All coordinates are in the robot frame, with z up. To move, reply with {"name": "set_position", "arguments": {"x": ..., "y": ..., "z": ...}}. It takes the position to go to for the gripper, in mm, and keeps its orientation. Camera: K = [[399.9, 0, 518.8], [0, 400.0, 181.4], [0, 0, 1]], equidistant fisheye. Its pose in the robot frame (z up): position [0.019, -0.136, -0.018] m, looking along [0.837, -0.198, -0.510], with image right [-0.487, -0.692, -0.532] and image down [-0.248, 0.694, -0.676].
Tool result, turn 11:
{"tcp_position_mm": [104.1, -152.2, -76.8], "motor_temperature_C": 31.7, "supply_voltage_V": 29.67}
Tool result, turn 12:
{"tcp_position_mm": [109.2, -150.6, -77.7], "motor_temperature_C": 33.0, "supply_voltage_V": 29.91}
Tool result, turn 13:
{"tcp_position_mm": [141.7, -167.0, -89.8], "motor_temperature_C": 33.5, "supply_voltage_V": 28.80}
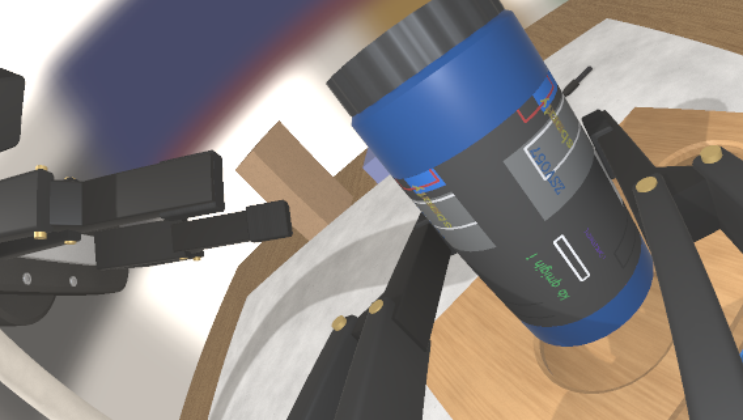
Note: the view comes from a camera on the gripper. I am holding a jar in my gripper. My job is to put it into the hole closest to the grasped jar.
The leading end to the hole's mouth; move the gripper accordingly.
{"name": "set_position", "arguments": {"x": 136.6, "y": -162.3, "z": -106.1}}
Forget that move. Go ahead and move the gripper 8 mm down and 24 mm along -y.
{"name": "set_position", "arguments": {"x": 141.7, "y": -191.0, "z": -97.8}}
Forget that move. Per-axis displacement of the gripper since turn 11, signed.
[37.6, -14.8, -13.0]
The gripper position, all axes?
[141.7, -167.0, -89.8]
